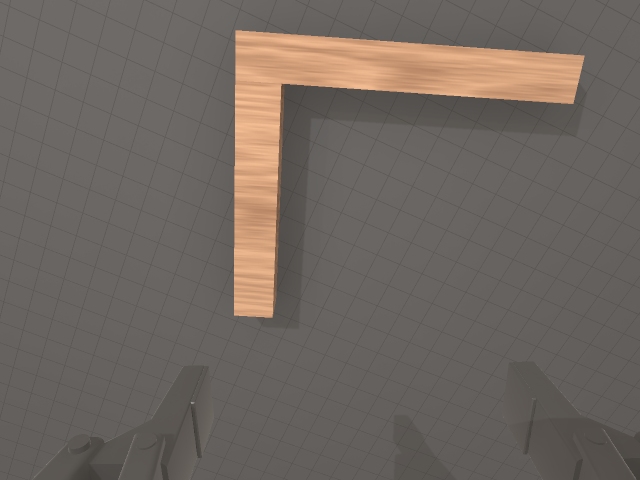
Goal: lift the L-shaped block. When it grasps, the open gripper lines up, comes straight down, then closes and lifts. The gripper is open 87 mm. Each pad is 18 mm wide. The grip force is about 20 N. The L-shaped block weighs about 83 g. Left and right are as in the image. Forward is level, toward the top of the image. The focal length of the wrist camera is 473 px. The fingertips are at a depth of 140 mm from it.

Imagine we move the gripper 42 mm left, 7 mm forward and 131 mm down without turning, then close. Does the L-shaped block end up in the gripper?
Yes.

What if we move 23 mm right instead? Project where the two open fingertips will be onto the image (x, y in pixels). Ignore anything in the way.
(289, 391) and (583, 388)
